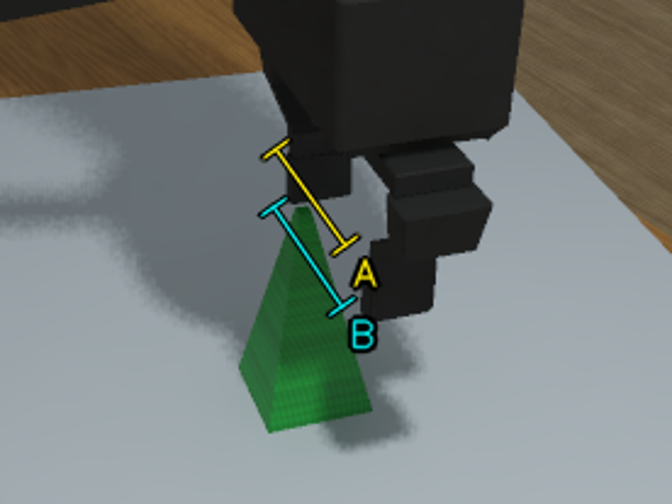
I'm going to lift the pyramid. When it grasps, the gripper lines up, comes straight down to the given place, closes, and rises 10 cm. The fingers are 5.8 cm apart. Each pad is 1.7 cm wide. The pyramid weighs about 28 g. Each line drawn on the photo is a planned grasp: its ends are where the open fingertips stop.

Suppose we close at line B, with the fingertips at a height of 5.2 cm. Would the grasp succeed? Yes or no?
Yes
